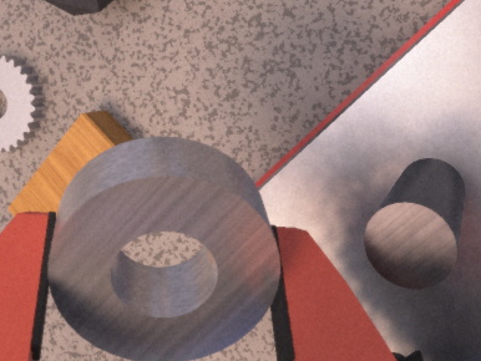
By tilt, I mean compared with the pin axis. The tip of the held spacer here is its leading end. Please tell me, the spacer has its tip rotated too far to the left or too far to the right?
Too far to the left.
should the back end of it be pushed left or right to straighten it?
left
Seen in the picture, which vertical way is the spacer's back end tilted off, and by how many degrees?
Down, 21°
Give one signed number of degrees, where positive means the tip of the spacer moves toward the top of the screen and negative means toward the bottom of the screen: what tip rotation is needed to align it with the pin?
-21
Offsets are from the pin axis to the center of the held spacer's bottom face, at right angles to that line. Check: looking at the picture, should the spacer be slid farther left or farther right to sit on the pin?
Farther right
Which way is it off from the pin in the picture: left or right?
Left
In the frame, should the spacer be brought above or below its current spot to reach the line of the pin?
Below
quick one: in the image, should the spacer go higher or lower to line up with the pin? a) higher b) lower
b
